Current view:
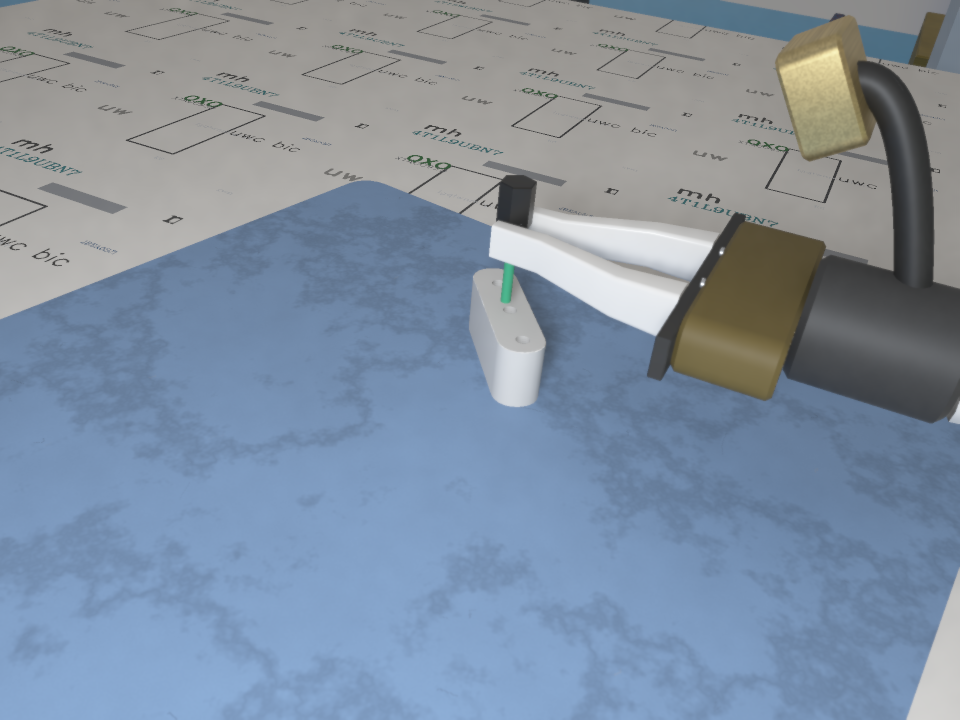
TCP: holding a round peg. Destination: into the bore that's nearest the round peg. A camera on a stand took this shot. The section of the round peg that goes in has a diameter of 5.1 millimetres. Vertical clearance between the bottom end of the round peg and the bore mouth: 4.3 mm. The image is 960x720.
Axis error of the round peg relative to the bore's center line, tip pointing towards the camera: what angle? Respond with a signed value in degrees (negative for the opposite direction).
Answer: 0
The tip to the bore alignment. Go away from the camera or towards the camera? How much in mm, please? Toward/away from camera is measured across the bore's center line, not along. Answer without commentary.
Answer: towards, 1.2 mm
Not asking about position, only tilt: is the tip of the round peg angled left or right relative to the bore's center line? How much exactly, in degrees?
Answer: 0°
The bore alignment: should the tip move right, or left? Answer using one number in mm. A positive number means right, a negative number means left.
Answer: +2.7
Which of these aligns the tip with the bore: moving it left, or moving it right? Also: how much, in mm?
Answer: right, 2.7 mm
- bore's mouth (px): [510, 310]
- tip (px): [505, 300]
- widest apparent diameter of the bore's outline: 14 px
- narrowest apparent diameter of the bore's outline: 7 px
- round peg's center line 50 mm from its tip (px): [515, 207]
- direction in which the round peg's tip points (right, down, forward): [-0.08, 0.82, 0.56]
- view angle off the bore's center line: 59°
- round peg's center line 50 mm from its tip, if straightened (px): [516, 207]
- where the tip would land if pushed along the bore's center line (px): [504, 308]
